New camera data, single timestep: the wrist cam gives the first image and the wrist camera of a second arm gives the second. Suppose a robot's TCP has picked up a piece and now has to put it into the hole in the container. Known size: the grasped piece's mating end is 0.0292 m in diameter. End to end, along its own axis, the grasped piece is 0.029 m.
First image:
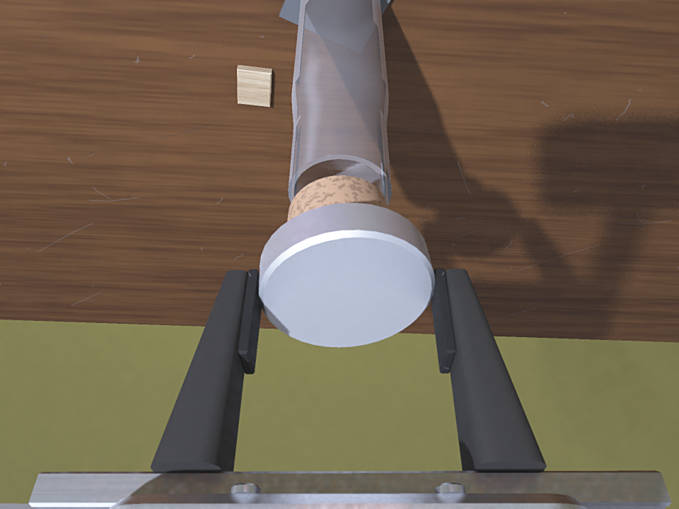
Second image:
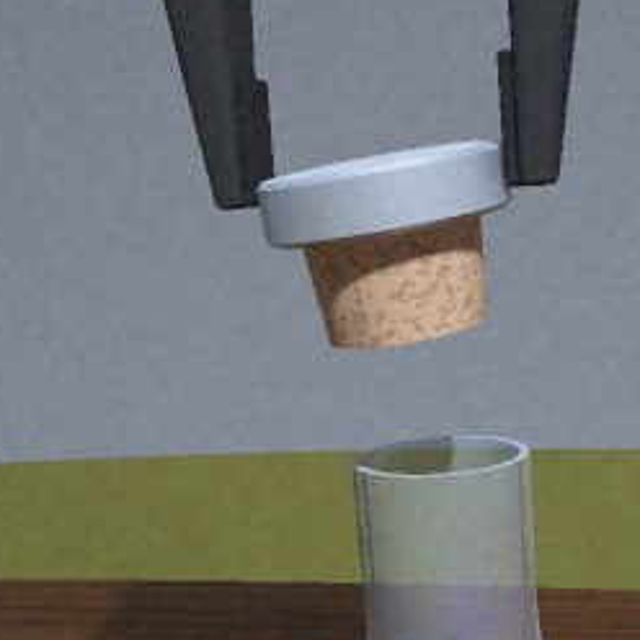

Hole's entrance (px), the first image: (339, 194)
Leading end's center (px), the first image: (338, 215)
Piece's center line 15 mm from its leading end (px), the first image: (343, 255)
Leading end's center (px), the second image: (408, 327)
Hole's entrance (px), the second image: (440, 455)
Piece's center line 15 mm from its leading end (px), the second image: (393, 241)
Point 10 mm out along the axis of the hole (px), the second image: (436, 402)
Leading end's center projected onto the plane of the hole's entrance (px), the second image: (420, 479)
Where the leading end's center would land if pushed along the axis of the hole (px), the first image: (338, 150)
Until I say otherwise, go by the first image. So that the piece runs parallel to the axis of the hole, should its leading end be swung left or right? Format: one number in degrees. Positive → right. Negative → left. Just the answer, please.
4.7
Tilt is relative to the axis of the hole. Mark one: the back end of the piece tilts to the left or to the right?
right
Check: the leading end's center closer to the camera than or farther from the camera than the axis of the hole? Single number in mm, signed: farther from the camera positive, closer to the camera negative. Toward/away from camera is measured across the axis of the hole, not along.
-18.3
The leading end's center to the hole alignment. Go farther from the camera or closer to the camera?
Farther
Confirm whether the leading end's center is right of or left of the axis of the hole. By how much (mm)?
0.5 mm left
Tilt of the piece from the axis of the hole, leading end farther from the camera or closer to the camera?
Farther
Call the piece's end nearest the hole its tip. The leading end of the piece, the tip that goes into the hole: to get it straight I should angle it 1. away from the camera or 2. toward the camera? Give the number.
2
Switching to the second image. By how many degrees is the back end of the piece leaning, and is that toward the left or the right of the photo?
5.9°, toward the left.
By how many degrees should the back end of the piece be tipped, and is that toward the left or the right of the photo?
5.9°, toward the right.
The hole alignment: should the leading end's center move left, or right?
Right
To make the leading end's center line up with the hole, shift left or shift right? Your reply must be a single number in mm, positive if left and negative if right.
-4.0
